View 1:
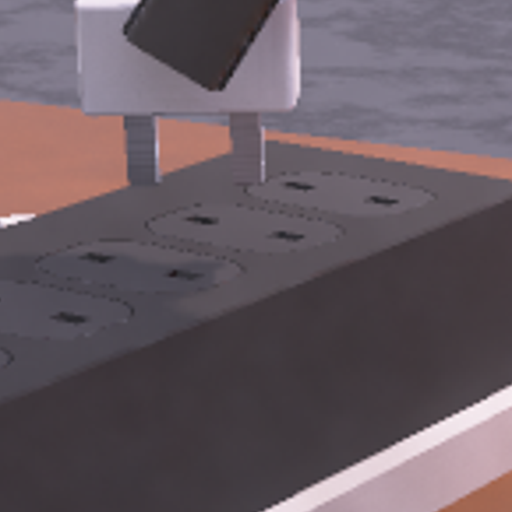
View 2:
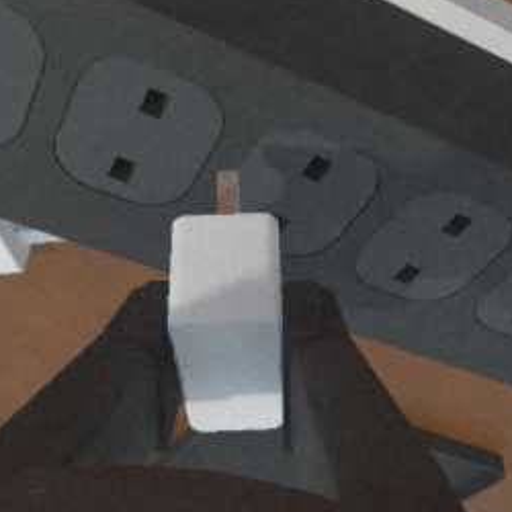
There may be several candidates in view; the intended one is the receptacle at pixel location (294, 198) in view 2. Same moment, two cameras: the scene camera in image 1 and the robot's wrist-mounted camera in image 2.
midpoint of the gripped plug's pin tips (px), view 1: [196, 184]
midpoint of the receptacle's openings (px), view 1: [140, 266]
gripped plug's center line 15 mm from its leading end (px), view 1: [192, 115]
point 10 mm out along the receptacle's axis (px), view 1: [140, 219]
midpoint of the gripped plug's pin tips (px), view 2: [231, 213]
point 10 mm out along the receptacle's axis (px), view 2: [294, 229]
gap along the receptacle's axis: 14.8 mm
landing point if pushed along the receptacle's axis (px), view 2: [235, 167]
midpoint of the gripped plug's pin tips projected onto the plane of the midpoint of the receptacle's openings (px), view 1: [195, 251]
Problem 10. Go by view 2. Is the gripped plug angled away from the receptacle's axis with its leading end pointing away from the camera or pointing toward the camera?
toward
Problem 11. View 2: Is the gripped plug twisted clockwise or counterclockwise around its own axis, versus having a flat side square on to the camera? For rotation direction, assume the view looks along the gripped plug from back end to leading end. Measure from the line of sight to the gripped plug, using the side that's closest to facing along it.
counterclockwise
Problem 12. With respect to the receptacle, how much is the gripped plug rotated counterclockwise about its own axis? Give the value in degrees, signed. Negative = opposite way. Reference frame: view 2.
27
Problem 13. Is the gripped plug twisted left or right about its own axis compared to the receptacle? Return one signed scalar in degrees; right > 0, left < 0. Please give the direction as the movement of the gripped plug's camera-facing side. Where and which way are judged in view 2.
-27
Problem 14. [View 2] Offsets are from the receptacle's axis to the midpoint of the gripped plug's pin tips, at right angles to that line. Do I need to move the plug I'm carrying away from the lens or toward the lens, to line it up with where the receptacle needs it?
I need to move it away from the lens.
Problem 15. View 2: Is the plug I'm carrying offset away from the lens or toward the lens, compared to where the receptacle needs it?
It's offset toward the lens.
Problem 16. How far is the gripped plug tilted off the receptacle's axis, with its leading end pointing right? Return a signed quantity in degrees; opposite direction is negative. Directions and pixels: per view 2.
-4
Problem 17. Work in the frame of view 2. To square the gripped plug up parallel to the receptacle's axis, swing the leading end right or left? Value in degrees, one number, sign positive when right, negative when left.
4
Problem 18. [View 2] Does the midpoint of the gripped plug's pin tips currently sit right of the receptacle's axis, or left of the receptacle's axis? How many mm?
14.4 mm left
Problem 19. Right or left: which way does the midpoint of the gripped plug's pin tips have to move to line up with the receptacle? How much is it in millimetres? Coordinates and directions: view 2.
14.4 mm right
